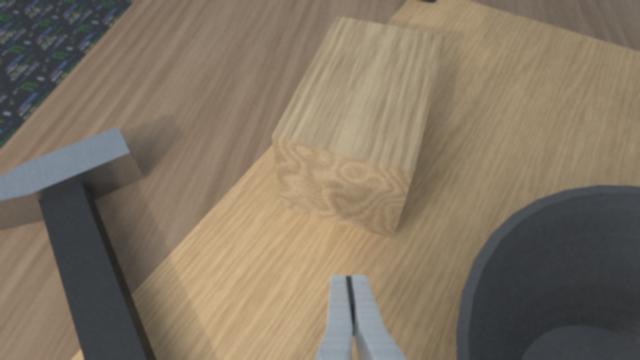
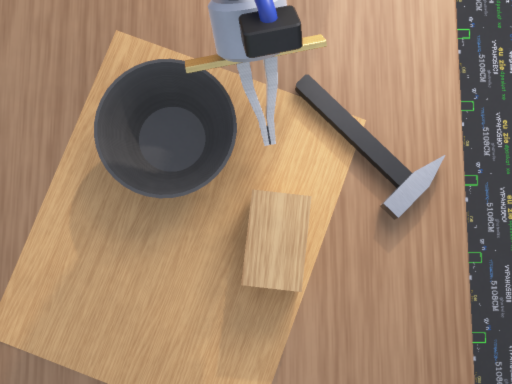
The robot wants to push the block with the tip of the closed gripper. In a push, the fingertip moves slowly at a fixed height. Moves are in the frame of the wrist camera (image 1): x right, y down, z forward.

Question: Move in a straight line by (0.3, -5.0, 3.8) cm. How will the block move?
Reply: It slides along with almost no turn.

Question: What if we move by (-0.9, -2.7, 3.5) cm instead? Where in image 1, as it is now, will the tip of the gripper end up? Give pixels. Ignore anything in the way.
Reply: (320, 201)

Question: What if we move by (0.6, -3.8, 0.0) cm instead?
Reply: (365, 175)

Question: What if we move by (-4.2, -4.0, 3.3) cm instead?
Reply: (240, 171)

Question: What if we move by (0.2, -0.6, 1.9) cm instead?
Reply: (349, 259)
